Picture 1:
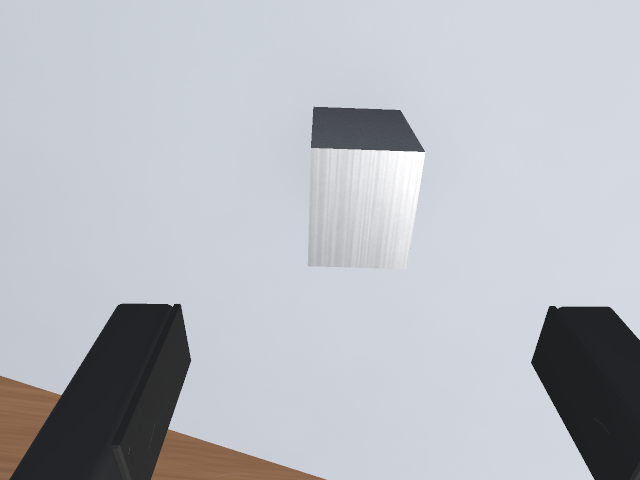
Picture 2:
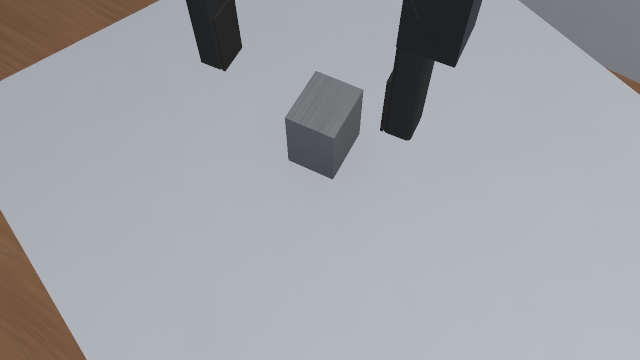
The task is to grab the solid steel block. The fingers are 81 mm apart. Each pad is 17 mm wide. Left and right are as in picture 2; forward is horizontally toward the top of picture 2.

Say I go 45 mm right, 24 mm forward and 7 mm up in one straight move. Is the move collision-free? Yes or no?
Yes
